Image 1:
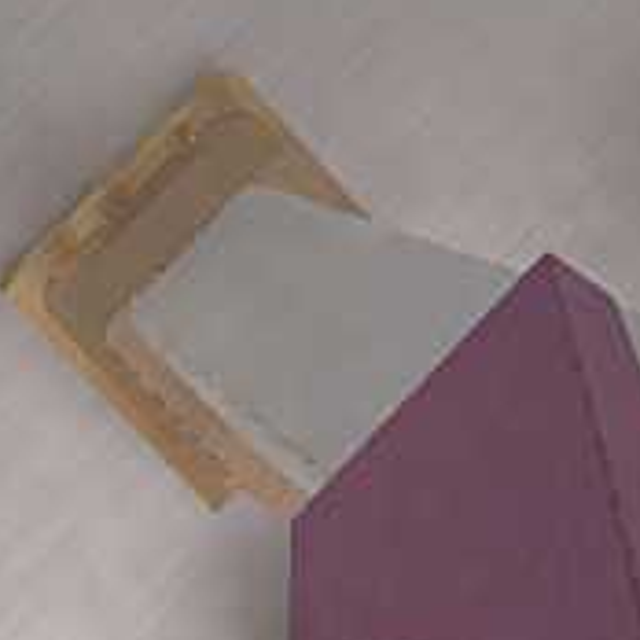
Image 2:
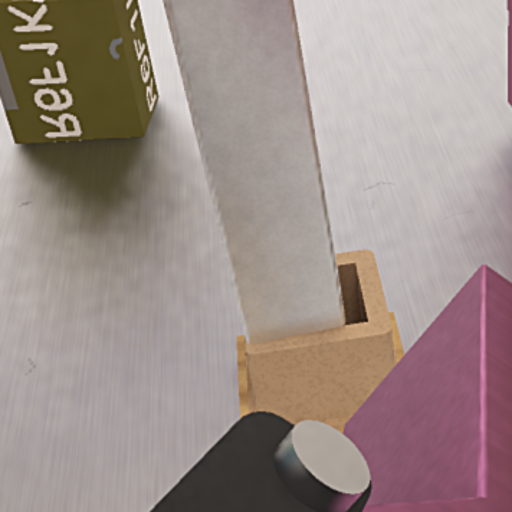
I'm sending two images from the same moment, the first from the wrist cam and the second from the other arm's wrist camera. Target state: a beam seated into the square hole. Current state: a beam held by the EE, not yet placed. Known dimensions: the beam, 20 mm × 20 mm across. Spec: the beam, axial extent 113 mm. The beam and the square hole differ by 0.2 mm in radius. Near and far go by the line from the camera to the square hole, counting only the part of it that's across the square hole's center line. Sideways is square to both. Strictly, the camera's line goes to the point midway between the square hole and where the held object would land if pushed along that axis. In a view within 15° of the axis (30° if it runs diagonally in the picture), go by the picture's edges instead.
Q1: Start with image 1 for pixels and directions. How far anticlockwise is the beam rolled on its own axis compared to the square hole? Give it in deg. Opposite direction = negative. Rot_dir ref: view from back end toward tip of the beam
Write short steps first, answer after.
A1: Across its tip, its midline runs from (185, 382) to (317, 242)
Matched to the square hole, that would run from (184, 381) to (318, 244)
So it's rolled about 1° anticlockwise
So: +1
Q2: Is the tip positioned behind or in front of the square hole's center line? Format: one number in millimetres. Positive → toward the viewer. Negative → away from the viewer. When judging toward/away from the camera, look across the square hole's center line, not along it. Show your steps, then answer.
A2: Image 1: tip at (252, 311), square hole at (288, 329)
Image 2: tip at (291, 304), square hole at (313, 298)
Let g be the gap along the axis, d the offset away from image 1's camera, and s the offset downward in image 1
s ≈ 0.4 mm
In image 1 it looks -4.2 mm out along the axis: 0.38 g + 0.93 d = -4.2
In image 2 it looks -0.6 mm out along the axis: 0.78 g + 0.16 d - 0.6 s = -0.6
Solving: g = 0.5 mm, d = -4.7 mm
So: +4.7
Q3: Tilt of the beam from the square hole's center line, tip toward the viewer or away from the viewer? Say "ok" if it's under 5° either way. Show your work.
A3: Tip at (252, 311)
30 mm back along its center line: (347, 367)
If it were straight, that would be at (355, 376)
The difference has a component of 11.3 px toward the viewer
At about 10.36 px/mm, that's 11.3 / 10.36 = 1.1 mm
Its back end leans asin(1.1 / 30) = 2° that way, so its tip points away from the viewer
So: ok
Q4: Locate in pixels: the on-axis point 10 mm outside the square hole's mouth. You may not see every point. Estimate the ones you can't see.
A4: (320, 349)
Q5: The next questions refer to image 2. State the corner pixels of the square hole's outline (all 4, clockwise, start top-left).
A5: (261, 276), (355, 262), (368, 321), (266, 337)
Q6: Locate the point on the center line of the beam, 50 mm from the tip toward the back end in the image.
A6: (248, 86)
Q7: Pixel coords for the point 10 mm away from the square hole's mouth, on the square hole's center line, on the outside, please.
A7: (308, 259)
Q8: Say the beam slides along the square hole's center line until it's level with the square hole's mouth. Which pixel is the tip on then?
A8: (292, 306)
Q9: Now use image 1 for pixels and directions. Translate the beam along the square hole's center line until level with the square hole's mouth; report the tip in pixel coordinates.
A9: (250, 310)
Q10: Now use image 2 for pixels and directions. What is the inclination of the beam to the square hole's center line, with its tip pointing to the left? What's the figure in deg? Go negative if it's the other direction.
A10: -2
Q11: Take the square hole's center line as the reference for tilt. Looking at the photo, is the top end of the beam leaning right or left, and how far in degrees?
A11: Left, 2°
